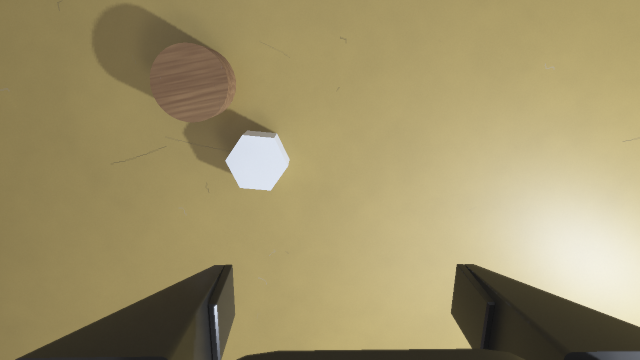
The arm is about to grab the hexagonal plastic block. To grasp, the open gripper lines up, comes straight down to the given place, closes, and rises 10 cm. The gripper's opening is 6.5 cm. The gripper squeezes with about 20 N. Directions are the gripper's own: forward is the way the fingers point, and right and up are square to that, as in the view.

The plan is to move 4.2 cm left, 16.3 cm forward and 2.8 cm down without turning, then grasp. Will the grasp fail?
Yes

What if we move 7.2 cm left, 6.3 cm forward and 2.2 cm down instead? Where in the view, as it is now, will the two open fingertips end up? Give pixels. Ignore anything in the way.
(106, 257) and (246, 256)

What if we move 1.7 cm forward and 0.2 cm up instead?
(243, 257) and (435, 256)

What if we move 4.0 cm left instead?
(95, 290) and (319, 289)

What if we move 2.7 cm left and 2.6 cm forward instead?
(173, 249) and (353, 249)
